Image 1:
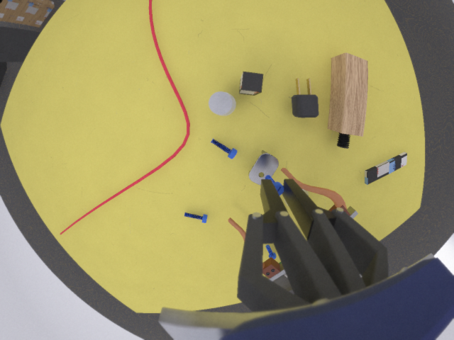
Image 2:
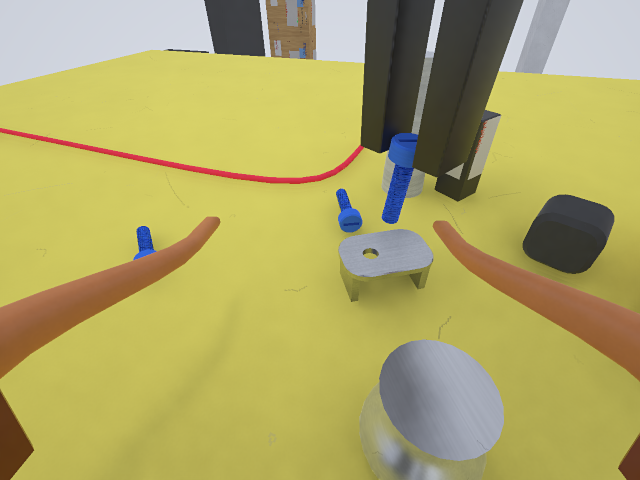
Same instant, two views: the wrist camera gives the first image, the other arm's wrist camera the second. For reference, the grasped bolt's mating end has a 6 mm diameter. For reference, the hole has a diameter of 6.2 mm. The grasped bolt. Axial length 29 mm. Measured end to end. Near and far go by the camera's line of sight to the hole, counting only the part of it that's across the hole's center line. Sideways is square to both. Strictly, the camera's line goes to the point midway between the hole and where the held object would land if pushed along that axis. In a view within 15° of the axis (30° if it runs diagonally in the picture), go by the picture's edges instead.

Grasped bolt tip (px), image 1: (267, 177)
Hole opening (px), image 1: (261, 174)
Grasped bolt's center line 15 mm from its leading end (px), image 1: (272, 183)
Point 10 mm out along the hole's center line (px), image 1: (262, 178)
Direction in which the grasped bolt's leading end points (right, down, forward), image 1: [-0.10, -0.34, 0.93]
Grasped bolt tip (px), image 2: (389, 218)
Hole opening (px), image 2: (370, 253)
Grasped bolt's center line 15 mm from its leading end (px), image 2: (399, 182)
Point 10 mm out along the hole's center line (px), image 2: (372, 233)
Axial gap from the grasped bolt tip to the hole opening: 16.5 mm
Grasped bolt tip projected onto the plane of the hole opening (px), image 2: (384, 253)
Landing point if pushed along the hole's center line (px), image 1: (264, 171)
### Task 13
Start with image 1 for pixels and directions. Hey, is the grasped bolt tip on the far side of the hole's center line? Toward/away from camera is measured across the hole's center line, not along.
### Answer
No
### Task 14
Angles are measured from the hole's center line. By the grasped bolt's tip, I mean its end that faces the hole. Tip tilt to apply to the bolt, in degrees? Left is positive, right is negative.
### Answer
-6°
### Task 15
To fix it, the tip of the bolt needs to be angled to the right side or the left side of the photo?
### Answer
It needs to be angled to the right side.
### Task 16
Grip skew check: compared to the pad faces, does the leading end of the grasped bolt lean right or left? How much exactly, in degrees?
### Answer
6° left
